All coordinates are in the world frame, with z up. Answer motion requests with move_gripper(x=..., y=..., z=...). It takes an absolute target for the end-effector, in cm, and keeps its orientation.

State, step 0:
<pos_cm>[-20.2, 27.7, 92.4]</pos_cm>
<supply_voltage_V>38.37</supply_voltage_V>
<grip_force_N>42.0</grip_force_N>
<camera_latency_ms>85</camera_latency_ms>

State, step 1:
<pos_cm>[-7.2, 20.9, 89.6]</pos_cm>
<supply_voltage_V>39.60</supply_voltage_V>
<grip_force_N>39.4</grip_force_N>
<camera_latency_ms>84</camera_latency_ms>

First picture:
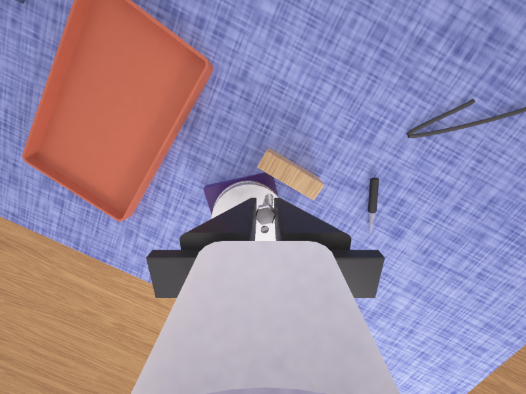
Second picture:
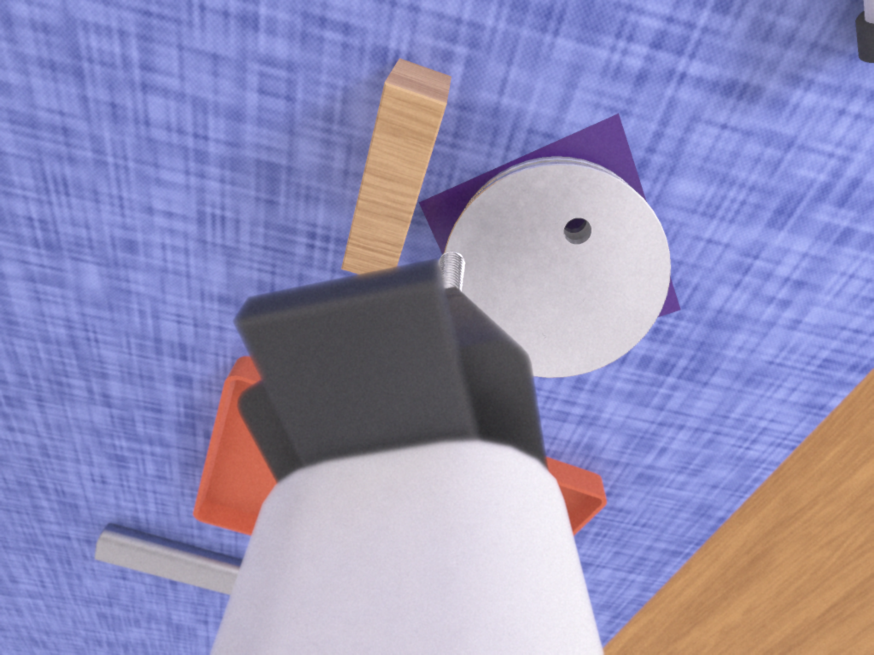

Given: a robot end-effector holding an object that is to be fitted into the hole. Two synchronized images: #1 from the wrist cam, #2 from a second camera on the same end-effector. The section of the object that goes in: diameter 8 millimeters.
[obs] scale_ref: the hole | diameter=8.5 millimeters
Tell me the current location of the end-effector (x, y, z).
[-7.2, 20.9, 89.6]
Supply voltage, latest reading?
39.60 V
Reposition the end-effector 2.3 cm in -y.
move_gripper(x=-7.2, y=18.6, z=89.6)
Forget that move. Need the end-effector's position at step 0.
[-20.2, 27.7, 92.4]
